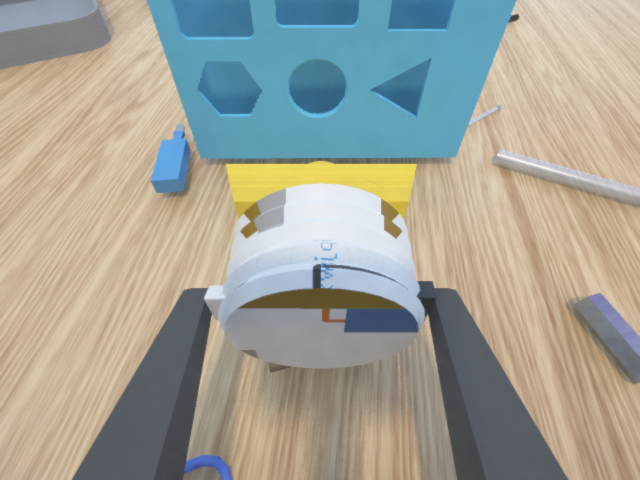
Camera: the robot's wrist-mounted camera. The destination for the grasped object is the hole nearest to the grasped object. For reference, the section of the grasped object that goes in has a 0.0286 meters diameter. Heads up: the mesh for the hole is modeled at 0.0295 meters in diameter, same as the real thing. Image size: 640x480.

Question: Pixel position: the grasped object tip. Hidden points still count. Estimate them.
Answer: [320, 181]
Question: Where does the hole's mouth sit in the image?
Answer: [317, 90]
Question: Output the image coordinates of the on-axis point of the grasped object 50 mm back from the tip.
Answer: [321, 290]
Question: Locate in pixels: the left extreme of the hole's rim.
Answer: [288, 90]
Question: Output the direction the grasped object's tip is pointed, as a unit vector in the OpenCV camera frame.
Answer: [0.00, -0.78, 0.63]
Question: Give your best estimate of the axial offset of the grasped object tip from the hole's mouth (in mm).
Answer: 66.2 mm
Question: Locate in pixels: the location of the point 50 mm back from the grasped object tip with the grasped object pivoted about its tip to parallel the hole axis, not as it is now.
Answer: [322, 291]
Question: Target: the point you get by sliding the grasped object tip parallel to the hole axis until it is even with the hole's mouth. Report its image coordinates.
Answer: [319, 94]
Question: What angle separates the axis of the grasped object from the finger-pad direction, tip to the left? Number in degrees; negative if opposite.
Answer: 0
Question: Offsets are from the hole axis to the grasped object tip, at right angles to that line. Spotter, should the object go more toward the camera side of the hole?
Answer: Yes
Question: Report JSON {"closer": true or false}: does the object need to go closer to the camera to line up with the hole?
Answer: {"closer": true}
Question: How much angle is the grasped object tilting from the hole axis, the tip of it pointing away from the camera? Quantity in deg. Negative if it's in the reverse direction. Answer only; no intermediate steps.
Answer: 1
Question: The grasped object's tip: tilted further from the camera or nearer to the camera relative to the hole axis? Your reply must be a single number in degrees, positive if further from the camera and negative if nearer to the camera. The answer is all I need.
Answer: 1
